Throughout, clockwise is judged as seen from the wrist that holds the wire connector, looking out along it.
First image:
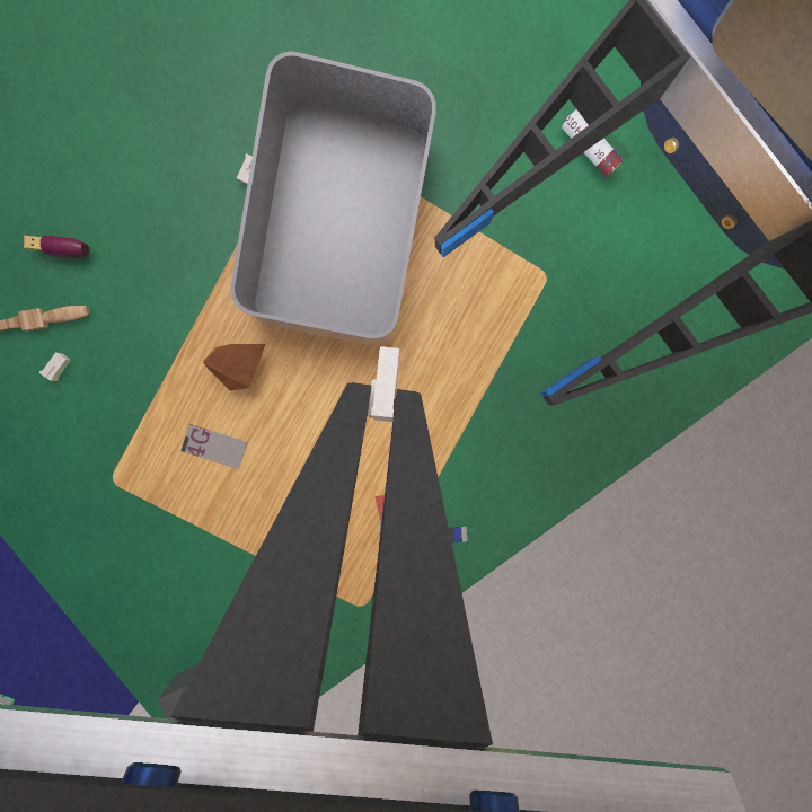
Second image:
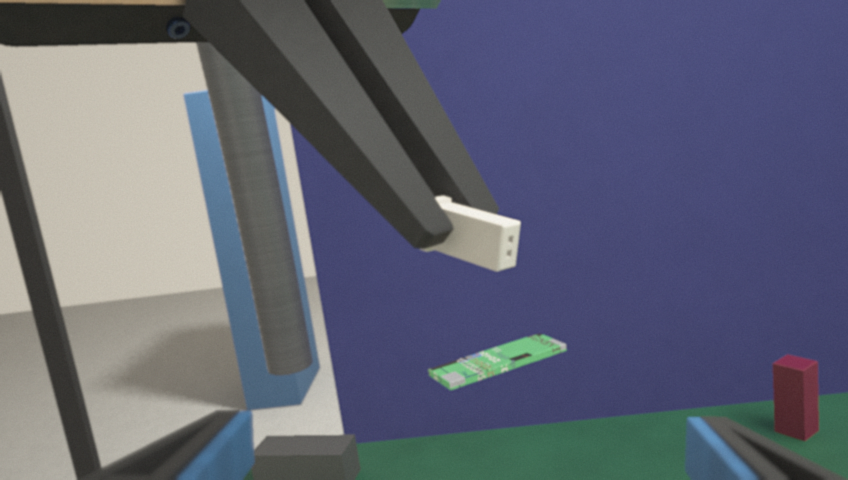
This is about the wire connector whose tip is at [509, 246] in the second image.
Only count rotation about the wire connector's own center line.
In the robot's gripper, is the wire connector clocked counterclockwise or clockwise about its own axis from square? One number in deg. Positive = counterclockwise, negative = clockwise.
+5
